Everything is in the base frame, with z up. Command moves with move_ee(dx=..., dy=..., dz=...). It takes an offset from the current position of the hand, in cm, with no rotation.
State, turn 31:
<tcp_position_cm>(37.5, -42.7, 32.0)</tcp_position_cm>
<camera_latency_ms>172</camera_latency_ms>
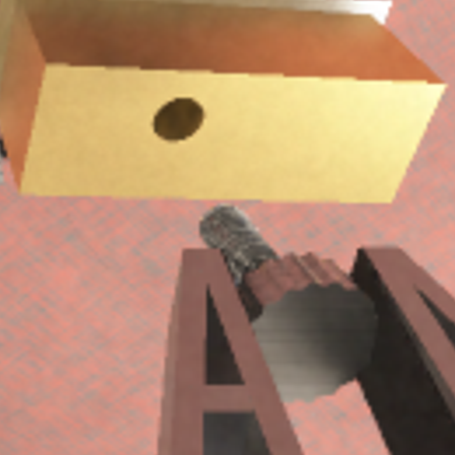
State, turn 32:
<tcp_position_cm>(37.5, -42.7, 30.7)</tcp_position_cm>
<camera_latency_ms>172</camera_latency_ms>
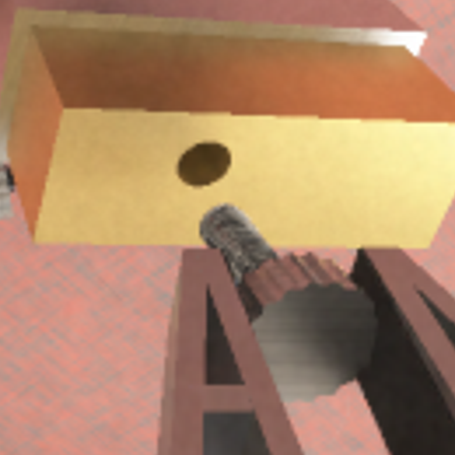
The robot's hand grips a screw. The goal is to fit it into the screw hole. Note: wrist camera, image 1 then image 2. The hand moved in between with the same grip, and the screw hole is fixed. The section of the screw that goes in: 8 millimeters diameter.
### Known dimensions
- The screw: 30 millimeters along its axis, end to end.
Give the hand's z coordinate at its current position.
30.7
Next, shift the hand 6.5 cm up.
move_ee(dx=0.0, dy=0.0, dz=6.5)
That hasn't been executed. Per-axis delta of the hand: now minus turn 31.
(0.0, 0.0, -1.3)
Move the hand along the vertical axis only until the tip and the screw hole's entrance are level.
move_ee(dx=0.0, dy=0.0, dz=-1.0)
